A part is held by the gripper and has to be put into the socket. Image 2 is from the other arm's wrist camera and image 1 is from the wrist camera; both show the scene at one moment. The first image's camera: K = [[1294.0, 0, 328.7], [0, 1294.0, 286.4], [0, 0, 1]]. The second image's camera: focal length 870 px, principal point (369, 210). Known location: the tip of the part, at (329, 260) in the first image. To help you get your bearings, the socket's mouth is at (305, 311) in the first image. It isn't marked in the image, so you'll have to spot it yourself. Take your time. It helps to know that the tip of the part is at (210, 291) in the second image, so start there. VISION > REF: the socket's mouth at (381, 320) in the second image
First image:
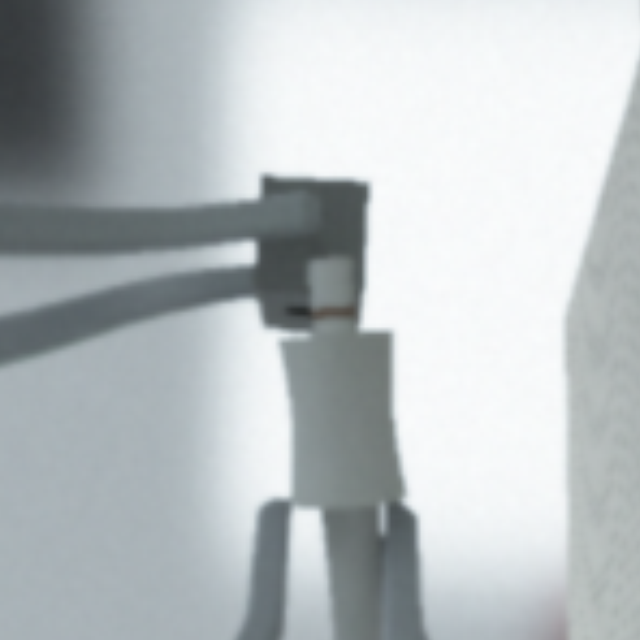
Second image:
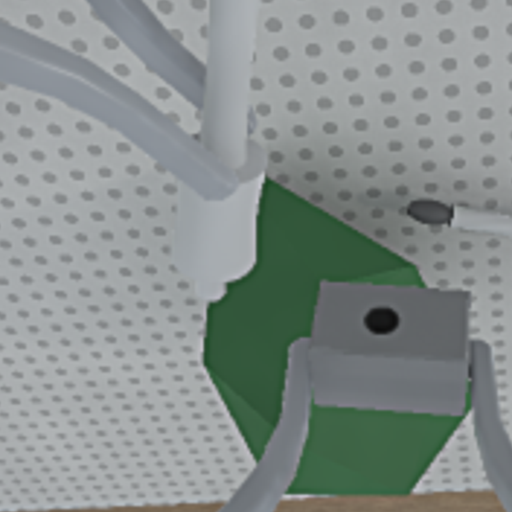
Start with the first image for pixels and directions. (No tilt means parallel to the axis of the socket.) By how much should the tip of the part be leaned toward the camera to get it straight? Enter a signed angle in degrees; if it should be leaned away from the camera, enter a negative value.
-10.3°
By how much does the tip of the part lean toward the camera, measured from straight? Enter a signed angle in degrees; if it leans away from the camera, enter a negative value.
10.3°
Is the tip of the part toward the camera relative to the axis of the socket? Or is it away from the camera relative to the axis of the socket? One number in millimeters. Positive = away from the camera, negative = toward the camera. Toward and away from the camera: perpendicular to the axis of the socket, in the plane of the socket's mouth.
-30
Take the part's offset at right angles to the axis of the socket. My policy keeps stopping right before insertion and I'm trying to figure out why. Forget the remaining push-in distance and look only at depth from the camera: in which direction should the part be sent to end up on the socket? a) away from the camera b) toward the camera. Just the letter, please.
a
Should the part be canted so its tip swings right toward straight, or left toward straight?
Right
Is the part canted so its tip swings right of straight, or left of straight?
Left
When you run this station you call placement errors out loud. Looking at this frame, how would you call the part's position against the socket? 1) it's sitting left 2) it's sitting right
2
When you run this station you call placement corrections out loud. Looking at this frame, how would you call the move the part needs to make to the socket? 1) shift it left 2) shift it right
1
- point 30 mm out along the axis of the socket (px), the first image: (292, 530)
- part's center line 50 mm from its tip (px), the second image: (232, 24)
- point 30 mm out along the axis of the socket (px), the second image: (379, 187)
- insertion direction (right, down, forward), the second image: [0.02, 0.71, 0.70]
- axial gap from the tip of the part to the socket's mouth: 1 mm
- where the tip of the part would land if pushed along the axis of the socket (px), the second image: (210, 293)
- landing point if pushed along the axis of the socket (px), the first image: (330, 255)
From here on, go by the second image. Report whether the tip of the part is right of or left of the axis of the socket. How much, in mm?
left, 28 mm
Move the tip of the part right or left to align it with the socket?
right
